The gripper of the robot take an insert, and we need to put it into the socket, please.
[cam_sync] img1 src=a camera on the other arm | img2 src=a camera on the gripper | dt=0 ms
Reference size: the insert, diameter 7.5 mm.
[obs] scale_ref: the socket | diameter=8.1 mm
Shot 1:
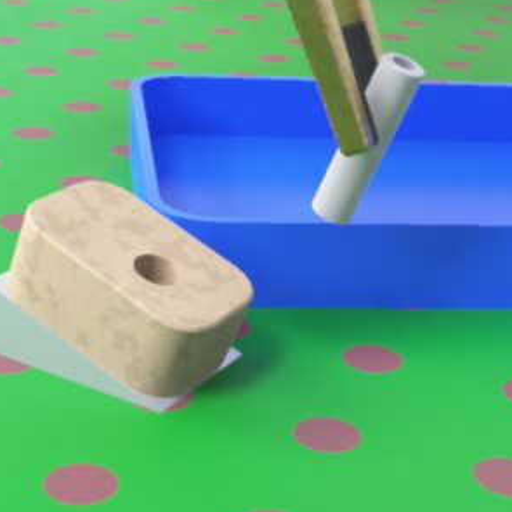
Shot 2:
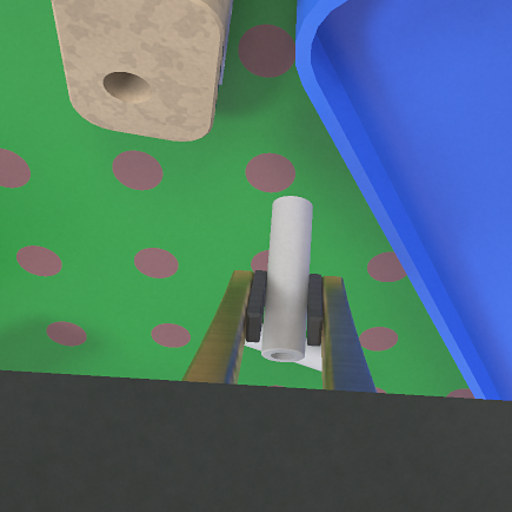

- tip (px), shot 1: [331, 211]
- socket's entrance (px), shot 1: [157, 269]
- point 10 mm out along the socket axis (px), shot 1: [176, 220]
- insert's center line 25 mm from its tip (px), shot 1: [393, 85]
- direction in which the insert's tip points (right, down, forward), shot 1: [-0.36, 0.70, 0.61]
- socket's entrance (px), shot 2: [127, 87]
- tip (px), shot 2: [292, 206]
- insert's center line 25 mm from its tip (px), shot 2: [284, 334]
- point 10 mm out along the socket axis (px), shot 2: [117, 138]
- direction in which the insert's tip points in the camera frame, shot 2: [0.05, -0.93, 0.38]
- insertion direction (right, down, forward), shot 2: [0.08, -0.92, 0.38]
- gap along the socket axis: 9.8 mm
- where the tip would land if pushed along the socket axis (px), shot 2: [297, 160]
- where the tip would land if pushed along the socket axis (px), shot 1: [309, 255]
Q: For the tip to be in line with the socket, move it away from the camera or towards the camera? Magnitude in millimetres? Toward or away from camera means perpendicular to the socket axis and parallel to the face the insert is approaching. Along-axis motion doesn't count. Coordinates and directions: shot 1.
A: towards, 24.8 mm
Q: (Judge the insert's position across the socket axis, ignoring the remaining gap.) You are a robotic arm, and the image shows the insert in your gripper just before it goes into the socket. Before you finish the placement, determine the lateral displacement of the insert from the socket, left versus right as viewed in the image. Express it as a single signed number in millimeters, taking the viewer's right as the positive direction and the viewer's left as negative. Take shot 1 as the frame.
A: +23.1 mm
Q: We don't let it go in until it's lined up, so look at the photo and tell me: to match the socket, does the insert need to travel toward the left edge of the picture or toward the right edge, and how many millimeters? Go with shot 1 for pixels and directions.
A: Toward the left edge, 23.1 mm
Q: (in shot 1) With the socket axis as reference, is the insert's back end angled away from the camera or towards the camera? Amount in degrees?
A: away, 2°
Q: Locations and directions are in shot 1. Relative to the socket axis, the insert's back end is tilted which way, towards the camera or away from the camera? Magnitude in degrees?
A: away, 2°
